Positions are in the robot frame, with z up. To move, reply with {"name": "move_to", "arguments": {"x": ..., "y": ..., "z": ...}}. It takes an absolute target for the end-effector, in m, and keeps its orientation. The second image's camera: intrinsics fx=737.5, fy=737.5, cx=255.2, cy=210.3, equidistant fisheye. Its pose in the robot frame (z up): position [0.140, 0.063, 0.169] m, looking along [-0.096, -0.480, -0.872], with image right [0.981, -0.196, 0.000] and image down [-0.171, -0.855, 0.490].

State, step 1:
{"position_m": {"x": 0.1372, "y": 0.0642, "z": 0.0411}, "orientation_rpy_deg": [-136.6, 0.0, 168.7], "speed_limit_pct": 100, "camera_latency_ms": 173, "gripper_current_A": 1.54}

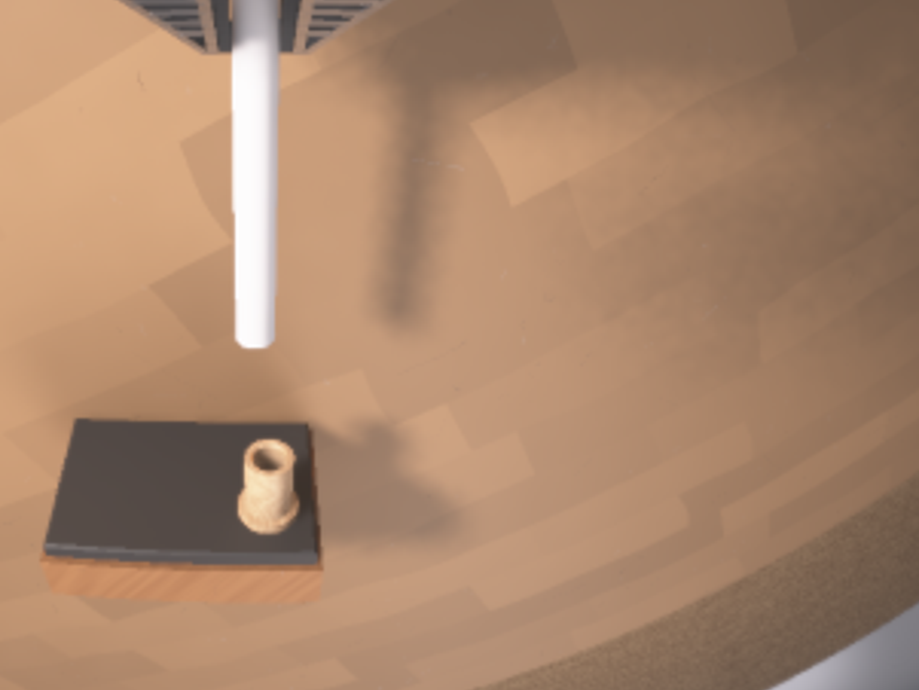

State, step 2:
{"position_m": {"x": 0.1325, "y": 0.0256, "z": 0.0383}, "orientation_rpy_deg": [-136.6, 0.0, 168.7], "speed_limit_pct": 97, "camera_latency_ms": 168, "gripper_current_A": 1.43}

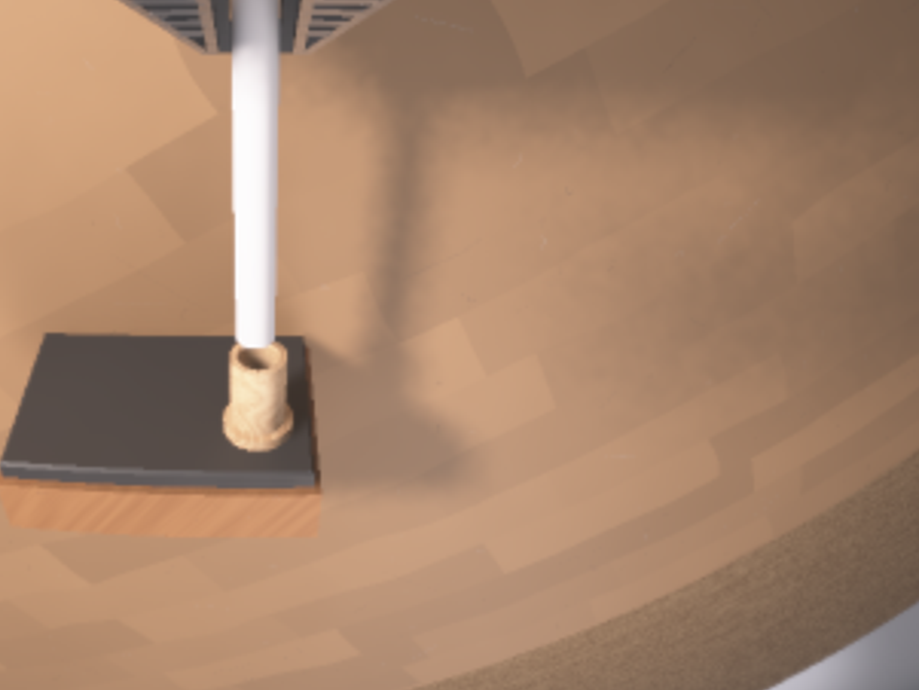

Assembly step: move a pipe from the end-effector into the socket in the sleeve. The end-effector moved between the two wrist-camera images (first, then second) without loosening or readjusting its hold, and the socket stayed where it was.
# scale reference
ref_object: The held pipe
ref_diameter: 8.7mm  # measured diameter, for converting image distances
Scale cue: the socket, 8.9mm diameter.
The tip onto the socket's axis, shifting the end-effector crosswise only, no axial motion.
{"name": "move_to", "arguments": {"x": 0.1332, "y": 0.0255, "z": 0.0385}}
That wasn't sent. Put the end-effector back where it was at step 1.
{"name": "move_to", "arguments": {"x": 0.1372, "y": 0.0642, "z": 0.0411}}
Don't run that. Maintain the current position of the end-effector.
{"name": "move_to", "arguments": {"x": 0.1325, "y": 0.0256, "z": 0.0383}}
